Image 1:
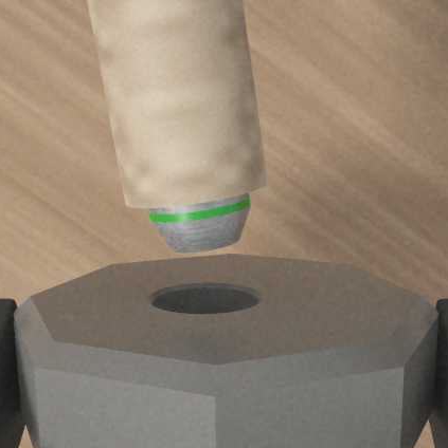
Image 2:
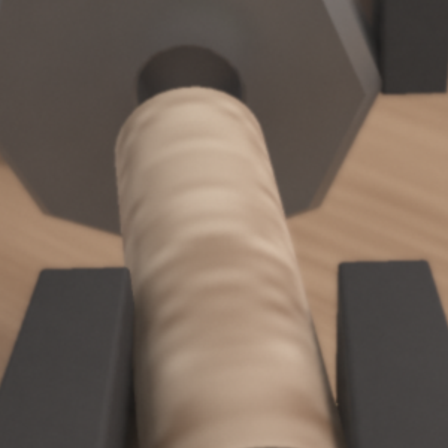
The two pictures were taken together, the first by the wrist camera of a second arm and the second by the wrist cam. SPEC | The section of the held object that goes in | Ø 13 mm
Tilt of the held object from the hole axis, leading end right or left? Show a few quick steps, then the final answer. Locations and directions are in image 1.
Leading end at (205, 243)
20 mm back along its center line: (179, 86)
If it were straight, that would be at (202, 85)
The difference has a component of 23.1 px left
At about 8.15 px/mm, that's 23.1 / 8.15 = 2.8 mm
Its rear end leans asin(2.8 / 20) = 8° that way, so its leading end points right
Answer: Right

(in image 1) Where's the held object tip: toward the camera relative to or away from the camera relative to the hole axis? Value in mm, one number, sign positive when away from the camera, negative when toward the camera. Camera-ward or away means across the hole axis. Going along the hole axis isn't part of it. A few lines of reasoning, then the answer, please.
Image 1: leading end at (205, 243), hole at (205, 297)
Image 2: leading end at (185, 123), hole at (189, 96)
Let g be the gap along the axis, d the offset away from image 1's camera, and s the offset to the right in image 1
s ≈ 0.1 mm
In image 1 it looks 6.9 mm out along the axis: 0.96 g + 0.27 d = 6.9
In image 2 it looks 3.5 mm out along the axis: 0.52 g + 0.83 d + 0.18 s = 3.5
Solving: g = 7.3 mm, d = -0.4 mm
Answer: -0.4

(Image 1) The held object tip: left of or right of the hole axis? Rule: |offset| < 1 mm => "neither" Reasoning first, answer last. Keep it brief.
Leading end at (205, 243), hole at (205, 297)
Gap along the axis ≈ 7.3 mm
Pushed straight in, it lands at (206, 298)
Its miss has a component of 0.9 px right
Scale that way ≈ 7.58 px/mm
Offset = 0.9 / 7.58 = 0.1 mm
Answer: neither
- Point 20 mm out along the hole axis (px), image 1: (202, 144)
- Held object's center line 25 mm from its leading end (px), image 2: (206, 243)
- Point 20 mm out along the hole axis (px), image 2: (181, 184)
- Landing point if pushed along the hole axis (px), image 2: (187, 93)
